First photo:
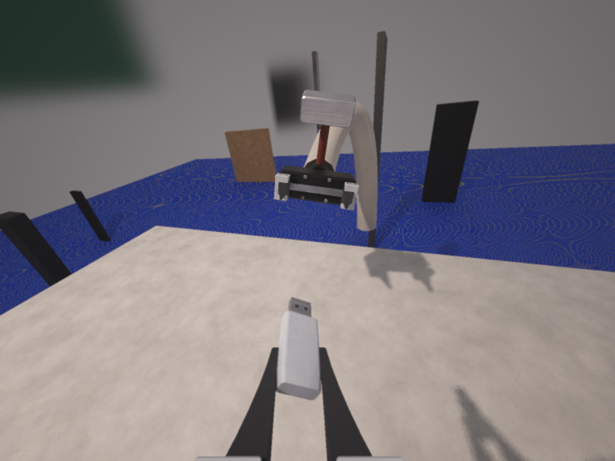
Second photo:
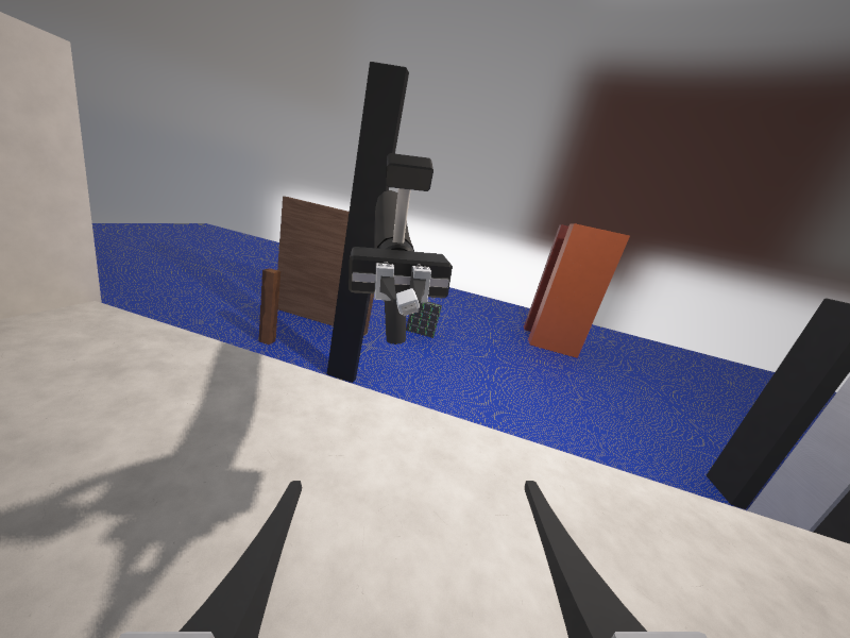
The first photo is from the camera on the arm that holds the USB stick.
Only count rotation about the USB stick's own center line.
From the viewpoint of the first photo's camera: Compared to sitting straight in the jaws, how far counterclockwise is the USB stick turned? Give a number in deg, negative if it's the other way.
-22.7
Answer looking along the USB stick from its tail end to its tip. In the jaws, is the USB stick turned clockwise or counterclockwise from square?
clockwise
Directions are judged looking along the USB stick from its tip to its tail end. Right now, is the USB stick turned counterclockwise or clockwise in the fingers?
counterclockwise
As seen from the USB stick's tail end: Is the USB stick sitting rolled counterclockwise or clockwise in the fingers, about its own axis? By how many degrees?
clockwise, 22.7°
